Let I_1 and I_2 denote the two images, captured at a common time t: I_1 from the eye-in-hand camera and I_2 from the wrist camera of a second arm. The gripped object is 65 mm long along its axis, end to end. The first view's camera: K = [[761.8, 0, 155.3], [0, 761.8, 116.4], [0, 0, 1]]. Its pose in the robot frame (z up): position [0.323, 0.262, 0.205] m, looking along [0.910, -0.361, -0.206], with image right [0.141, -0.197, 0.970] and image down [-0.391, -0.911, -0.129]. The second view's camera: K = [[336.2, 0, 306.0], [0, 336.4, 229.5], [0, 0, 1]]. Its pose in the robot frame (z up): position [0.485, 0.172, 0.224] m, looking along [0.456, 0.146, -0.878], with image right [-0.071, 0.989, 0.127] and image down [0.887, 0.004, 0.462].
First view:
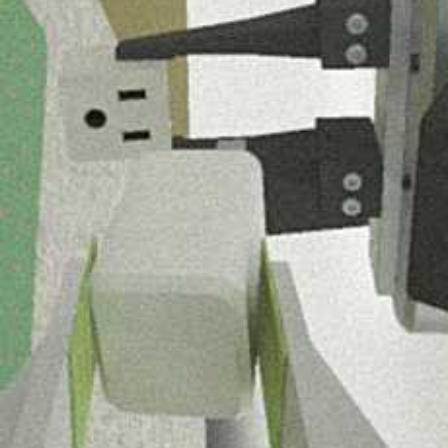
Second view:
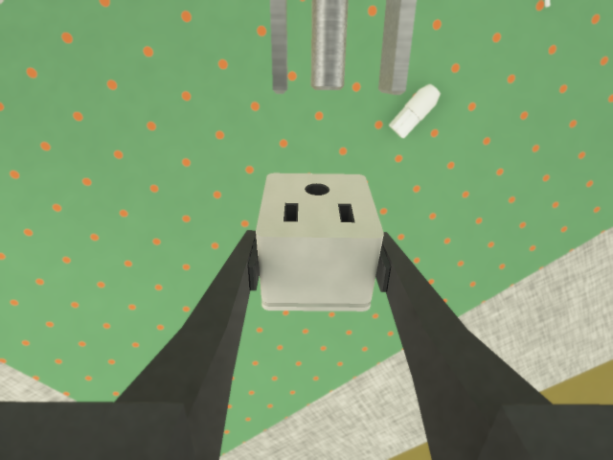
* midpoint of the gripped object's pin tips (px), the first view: [212, 165]
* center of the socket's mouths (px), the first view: [116, 117]
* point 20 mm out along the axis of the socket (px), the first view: [113, 150]
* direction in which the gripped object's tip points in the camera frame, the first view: [0.18, -0.45, 0.88]
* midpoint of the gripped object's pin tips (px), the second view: [331, 91]
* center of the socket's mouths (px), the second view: [317, 200]
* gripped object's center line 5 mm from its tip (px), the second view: [333, 47]
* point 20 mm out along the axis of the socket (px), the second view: [321, 118]
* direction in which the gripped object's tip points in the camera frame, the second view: [-0.01, 0.91, 0.41]
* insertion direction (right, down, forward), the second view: [-0.02, 0.81, 0.58]
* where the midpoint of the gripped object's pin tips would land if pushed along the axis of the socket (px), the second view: [320, 270]
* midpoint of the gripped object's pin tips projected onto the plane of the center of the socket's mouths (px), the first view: [204, 110]
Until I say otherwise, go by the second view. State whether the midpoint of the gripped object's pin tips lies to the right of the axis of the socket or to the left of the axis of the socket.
right
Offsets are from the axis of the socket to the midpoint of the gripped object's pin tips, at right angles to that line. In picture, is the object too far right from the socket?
Yes
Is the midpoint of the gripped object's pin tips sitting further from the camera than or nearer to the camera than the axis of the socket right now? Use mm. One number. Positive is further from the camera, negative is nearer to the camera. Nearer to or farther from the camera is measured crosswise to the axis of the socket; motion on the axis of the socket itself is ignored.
-25
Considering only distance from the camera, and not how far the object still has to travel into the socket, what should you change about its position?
Move it farther from the camera
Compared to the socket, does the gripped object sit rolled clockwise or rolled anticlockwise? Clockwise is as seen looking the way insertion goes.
anticlockwise
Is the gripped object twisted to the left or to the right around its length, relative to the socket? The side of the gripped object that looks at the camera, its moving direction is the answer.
right
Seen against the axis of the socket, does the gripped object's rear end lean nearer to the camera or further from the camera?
further
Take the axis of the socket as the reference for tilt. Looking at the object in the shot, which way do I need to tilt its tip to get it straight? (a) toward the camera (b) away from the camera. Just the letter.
b
